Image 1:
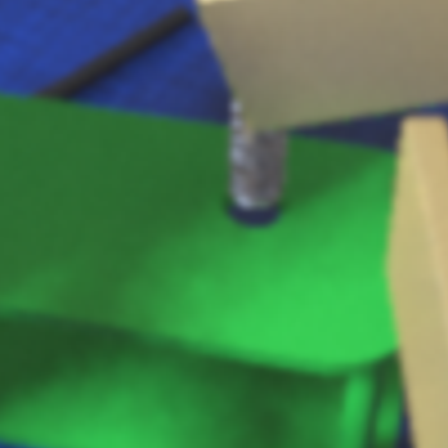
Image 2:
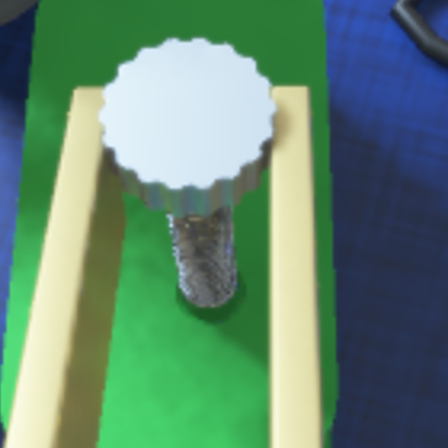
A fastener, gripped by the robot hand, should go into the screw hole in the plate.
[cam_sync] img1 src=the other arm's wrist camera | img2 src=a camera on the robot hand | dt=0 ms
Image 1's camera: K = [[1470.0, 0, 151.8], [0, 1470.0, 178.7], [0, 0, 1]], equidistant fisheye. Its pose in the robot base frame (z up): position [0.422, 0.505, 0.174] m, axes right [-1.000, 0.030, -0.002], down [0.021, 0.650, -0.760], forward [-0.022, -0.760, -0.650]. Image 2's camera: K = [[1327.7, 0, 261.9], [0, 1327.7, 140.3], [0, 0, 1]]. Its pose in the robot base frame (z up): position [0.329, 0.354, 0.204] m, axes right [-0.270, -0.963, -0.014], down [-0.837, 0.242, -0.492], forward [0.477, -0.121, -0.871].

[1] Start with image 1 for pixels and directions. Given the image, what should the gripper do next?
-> It's lined up and straight, so guide it straight in.
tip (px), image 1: (256, 189)
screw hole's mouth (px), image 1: (255, 205)
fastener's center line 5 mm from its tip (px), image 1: (257, 163)
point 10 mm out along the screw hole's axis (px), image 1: (258, 153)
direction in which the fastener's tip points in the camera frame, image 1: [0.00, 0.76, 0.65]
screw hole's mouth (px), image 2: (210, 291)
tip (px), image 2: (208, 282)
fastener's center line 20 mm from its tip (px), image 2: (200, 219)
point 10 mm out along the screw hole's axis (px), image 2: (207, 262)
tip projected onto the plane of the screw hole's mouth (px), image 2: (209, 291)
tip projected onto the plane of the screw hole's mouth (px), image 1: (255, 206)
